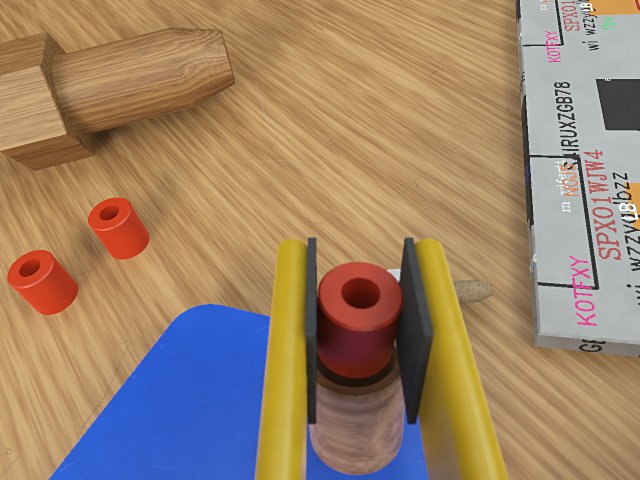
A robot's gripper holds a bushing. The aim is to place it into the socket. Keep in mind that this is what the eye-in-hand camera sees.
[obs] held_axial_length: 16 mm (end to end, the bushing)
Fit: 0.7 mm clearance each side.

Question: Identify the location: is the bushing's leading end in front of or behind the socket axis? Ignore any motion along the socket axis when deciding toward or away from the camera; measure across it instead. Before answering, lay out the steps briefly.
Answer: Leading end at (354, 343), socket at (354, 352)
Gap along the axis ≈ 1.5 mm
Pushed straight in, it lands at (354, 348)
Its miss has a component of 4.3 px away from the viewer
Scale that way ≈ 3.95 px/mm
Offset = 4.3 / 3.95 = 1.1 mm
So: behind
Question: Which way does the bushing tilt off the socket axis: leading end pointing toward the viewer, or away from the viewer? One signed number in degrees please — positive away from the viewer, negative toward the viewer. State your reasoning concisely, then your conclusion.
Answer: If it were straight, the bushing would be seen about 42° from end-on
It's seen about 32° from end-on
Its rear end leans 42 - 32 = 10° toward the viewer, so its leading end points away from the viewer
So: 10
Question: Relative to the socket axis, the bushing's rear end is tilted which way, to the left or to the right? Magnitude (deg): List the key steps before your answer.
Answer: Leading end at (354, 343)
10 mm back along its center line: (358, 313)
If it were straight, that would be at (353, 306)
The difference has a component of 4.5 px to the right
At about 5.51 px/mm, that's 4.5 / 5.51 = 0.8 mm
Its rear end leans asin(0.8 / 10) = 5° that way, so its leading end points to the left
So: right, 5°
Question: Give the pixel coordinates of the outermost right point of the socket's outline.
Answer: (396, 352)
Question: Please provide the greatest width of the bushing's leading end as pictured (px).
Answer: 77 px
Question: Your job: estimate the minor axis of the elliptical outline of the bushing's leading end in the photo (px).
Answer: 66 px
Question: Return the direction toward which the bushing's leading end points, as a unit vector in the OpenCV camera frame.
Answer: [-0.02, 0.68, 0.73]
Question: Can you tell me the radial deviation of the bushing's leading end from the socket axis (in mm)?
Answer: 1.1 mm
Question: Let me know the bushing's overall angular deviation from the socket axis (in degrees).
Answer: 11°
